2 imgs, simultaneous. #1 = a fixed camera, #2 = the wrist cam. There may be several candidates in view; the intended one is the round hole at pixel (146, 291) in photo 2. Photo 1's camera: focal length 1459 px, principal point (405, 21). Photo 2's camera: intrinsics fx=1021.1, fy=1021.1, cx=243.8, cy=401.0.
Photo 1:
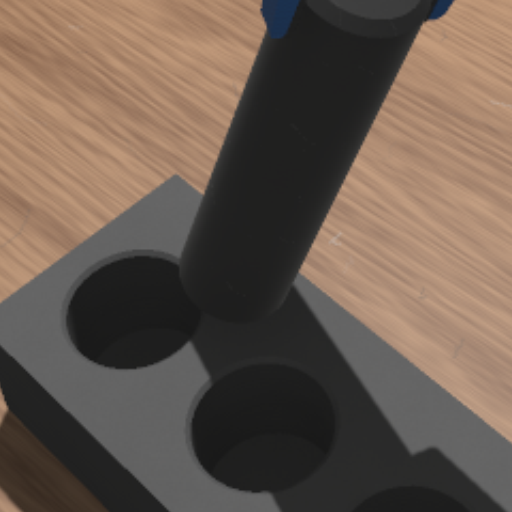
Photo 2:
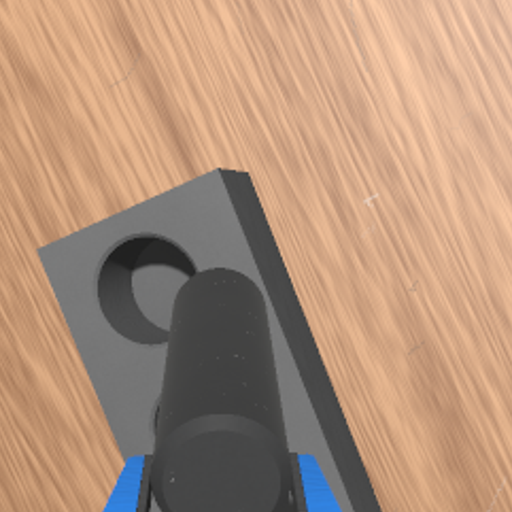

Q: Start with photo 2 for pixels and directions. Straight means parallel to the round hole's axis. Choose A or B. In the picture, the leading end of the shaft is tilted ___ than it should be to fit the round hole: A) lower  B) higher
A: B

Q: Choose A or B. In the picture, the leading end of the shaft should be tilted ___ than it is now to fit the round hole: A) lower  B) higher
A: A

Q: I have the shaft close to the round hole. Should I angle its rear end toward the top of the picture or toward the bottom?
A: Top

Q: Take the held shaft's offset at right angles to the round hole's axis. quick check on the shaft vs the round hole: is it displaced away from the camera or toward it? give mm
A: toward the camera, 18.0 mm

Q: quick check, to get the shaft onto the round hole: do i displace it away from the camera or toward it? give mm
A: away from the camera, 18.0 mm

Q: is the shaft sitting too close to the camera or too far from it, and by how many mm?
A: too close to the camera, 18.0 mm

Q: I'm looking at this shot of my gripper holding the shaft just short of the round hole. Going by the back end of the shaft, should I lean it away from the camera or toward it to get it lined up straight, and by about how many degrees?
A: Away from the camera, 10.9°

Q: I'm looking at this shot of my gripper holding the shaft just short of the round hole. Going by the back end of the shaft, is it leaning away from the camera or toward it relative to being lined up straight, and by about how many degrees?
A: Toward the camera, 10.9°

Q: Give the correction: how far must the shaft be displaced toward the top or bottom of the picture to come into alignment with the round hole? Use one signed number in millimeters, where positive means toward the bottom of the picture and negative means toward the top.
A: -10.1 mm
